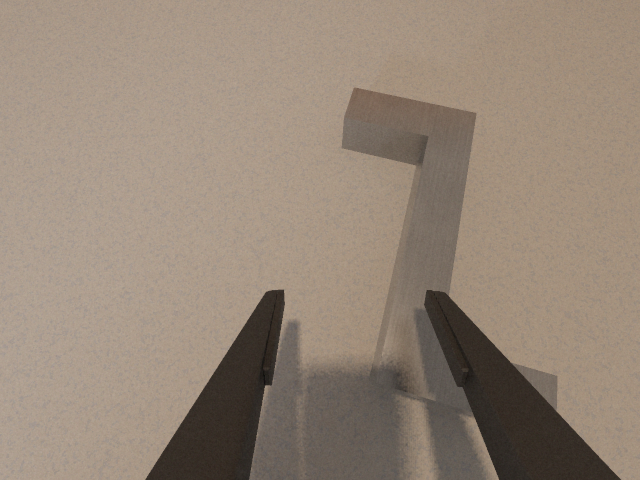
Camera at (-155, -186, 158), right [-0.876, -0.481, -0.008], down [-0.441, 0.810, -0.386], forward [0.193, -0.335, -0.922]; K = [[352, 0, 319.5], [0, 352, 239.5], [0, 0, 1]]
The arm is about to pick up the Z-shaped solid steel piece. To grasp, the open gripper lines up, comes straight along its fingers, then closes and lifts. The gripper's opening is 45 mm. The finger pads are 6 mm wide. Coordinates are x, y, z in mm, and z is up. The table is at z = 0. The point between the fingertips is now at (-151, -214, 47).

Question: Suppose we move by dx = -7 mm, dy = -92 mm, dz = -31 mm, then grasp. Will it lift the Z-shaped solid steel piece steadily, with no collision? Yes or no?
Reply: No

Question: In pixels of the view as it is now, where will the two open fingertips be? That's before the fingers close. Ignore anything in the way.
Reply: (399, 155) and (492, 155)
